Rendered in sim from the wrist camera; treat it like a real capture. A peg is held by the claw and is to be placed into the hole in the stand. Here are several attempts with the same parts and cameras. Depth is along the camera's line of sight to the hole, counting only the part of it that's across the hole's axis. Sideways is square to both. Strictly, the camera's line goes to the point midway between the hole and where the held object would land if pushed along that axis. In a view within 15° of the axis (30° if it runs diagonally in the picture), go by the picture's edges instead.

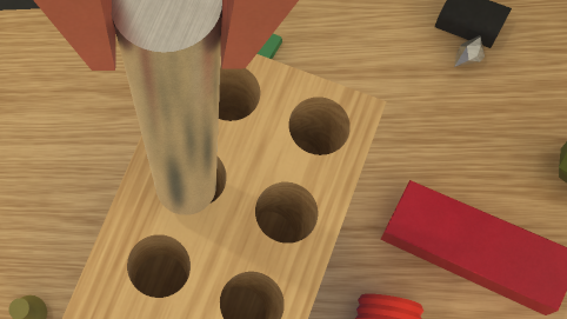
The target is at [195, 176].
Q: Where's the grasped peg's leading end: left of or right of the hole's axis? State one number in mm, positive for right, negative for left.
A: -3.6
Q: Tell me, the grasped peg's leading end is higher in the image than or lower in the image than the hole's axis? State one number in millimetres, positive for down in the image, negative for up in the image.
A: 6.2

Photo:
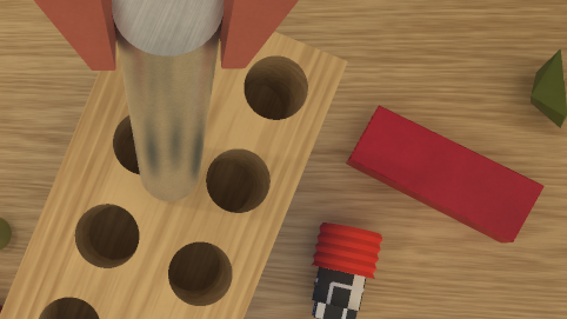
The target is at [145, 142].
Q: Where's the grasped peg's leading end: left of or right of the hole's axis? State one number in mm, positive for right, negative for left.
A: 8.1
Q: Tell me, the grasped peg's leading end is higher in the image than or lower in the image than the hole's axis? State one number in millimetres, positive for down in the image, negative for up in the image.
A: 9.8

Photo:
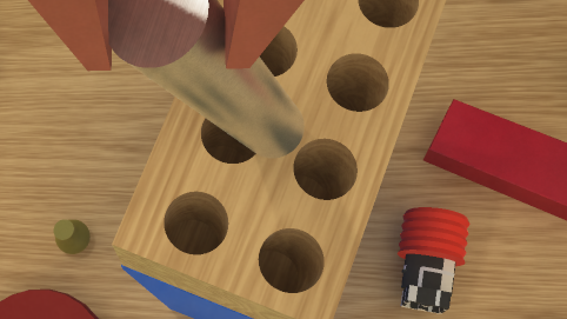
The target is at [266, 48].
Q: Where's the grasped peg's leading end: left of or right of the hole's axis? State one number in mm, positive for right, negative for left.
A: 11.0
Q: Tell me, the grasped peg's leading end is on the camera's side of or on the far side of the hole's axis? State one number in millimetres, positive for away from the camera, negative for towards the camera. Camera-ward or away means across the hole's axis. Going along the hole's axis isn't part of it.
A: -31.1

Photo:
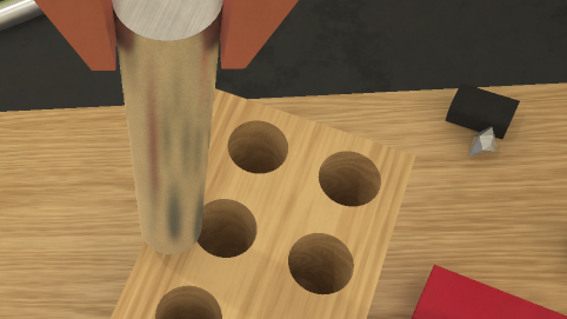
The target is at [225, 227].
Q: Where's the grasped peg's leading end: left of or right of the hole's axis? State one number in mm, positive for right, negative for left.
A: -17.7
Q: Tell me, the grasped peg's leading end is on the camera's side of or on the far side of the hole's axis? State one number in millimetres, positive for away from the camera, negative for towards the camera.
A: -5.0

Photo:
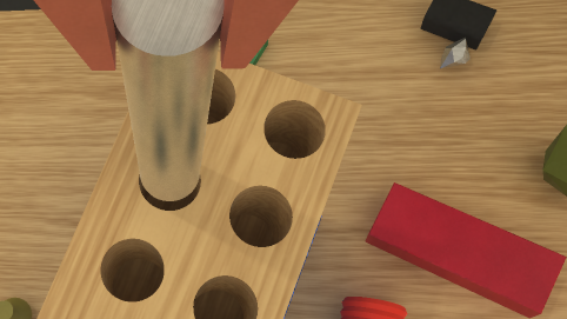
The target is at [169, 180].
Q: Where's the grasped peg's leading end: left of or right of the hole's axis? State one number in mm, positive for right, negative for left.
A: 0.0
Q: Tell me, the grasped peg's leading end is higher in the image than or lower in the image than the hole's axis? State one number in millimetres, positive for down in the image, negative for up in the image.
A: 0.0

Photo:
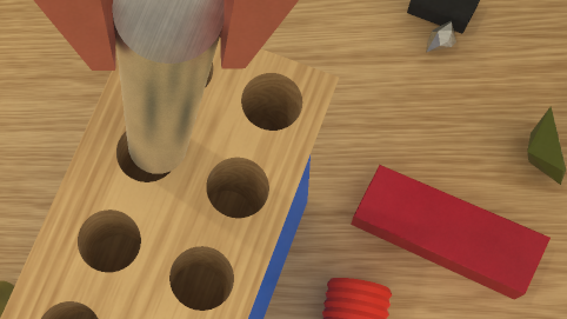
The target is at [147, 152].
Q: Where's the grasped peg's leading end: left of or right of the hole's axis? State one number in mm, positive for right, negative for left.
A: 3.8
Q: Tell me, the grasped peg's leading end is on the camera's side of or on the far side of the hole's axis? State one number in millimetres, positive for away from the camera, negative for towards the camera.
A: -0.7

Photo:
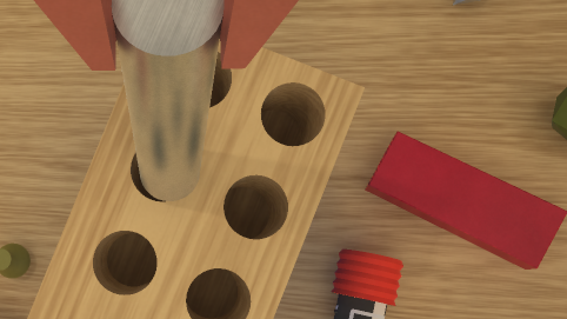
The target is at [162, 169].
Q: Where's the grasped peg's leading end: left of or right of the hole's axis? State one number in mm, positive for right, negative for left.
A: 2.4
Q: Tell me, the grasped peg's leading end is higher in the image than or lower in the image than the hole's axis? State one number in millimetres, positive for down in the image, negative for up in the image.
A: 1.1

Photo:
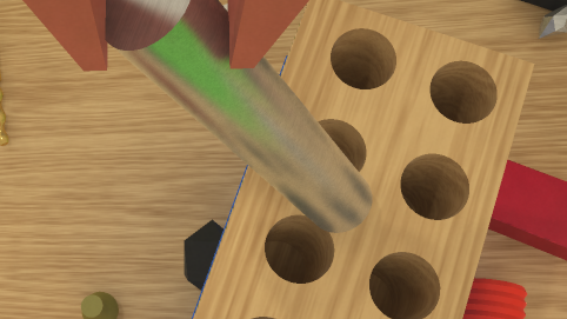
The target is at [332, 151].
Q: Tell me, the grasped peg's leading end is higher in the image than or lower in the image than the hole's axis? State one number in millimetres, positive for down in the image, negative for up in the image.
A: 17.7
